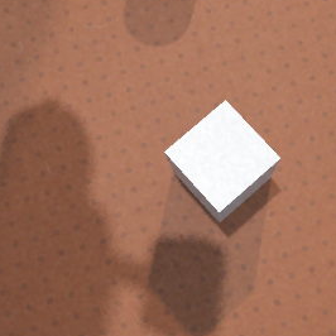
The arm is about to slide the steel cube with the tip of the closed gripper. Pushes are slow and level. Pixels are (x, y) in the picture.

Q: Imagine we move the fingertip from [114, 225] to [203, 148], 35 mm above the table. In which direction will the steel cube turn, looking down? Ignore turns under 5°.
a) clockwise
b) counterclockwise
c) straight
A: a
